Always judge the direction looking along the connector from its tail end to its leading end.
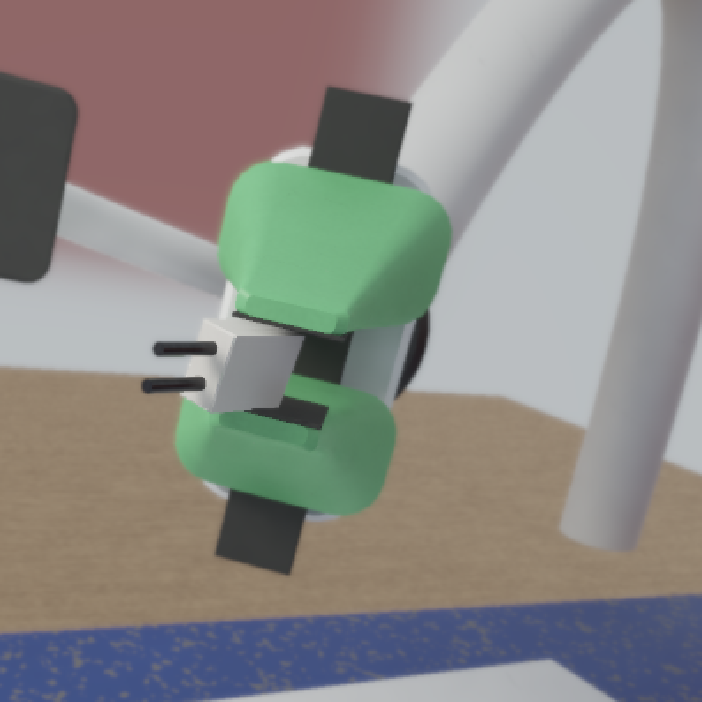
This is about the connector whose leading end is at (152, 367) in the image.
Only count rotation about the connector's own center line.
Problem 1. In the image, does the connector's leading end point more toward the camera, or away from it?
Toward

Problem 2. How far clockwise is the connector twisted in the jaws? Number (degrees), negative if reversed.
-9
